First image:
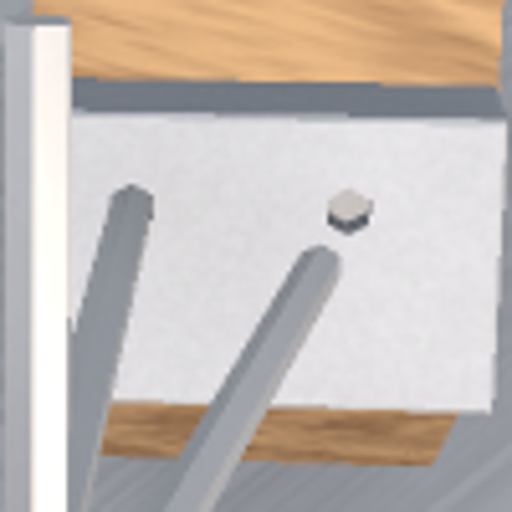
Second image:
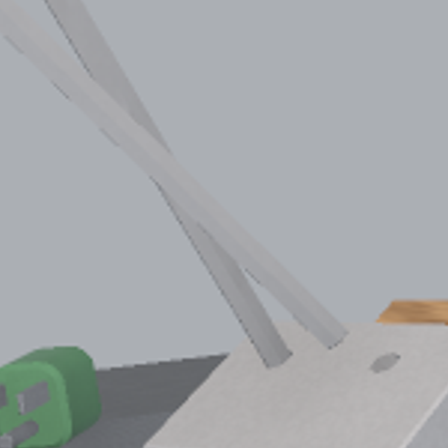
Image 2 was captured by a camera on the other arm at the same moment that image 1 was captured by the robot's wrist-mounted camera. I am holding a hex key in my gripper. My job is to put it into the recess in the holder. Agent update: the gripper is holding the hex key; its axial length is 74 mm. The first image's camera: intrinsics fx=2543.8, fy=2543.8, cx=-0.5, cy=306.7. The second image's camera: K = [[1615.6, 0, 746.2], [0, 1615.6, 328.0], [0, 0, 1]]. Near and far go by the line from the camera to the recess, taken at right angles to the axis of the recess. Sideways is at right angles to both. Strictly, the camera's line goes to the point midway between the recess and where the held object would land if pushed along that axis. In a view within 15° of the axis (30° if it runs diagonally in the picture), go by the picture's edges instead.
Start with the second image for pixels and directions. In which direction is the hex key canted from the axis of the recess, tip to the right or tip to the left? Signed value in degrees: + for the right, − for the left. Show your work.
Tip at (336, 339)
30 mm back along its center line: (119, 126)
If it were straight, that would be at (193, 87)
The difference has a component of 85.2 px to the left
At about 11.2 px/mm, that's 85.2 / 11.2 = 7.6 mm
Its rear end leans asin(7.6 / 30) = 15° that way, so its tip points to the right
So: +15
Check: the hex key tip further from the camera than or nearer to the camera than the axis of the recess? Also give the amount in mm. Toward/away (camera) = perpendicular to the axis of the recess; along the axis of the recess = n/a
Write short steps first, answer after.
The second image: tip at (336, 339), recess at (384, 362)
The first image: tip at (321, 263), recess at (348, 211)
Let g be the gap along the axis, d the offset away from the second image's camera, and s the offset to the right in the second image
s ≈ -3.0 mm
In the second image it looks 4.4 mm out along the axis: 0.87 g + 0.5 d + 0.01 s = 4.4
In the first image it looks 3.4 mm out along the axis: 0.25 g - 0.69 d - 0.68 s = 3.4
Solving: g = 5.2 mm, d = -0.1 mm
So: 0.1 mm nearer
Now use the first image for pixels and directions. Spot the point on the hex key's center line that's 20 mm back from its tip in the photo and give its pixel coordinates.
(249, 388)
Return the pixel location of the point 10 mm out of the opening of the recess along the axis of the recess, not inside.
(351, 248)
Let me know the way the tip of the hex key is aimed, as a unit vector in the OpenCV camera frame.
[0.33, -0.40, 0.85]
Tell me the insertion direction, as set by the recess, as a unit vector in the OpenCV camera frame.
[0.11, -0.28, 0.95]
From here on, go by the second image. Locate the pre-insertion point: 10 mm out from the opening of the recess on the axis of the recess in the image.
(342, 287)
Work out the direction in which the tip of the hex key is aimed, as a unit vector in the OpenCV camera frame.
[0.54, 0.66, 0.52]
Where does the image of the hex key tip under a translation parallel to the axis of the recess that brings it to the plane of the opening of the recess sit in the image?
(358, 377)
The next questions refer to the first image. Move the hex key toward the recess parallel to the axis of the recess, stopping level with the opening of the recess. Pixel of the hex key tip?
(321, 244)
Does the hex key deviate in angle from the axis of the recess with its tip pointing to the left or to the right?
Right
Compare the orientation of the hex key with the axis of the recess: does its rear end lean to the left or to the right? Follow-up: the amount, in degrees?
13° left
